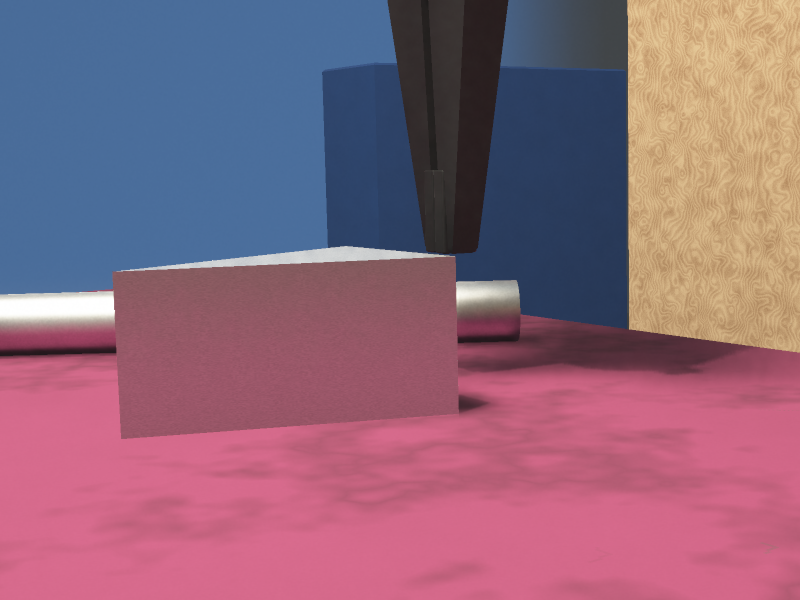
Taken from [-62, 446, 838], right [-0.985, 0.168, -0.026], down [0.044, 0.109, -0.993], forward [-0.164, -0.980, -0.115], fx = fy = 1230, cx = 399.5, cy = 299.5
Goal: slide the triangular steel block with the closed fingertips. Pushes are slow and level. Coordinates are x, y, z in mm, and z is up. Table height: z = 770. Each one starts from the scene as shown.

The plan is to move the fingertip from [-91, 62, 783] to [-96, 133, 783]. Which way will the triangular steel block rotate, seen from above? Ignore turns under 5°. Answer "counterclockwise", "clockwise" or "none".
clockwise

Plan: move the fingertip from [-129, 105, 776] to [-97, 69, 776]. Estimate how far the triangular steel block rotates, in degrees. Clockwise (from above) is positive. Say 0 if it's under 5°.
-15

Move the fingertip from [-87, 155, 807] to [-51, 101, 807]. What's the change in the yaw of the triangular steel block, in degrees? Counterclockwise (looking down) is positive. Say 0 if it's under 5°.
-45

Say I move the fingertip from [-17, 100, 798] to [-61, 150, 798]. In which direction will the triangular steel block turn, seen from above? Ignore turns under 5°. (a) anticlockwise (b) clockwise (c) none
a

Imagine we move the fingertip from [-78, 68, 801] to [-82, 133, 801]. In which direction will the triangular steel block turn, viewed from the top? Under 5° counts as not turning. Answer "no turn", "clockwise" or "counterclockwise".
counterclockwise

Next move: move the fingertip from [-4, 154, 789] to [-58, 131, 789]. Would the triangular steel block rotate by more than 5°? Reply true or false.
false
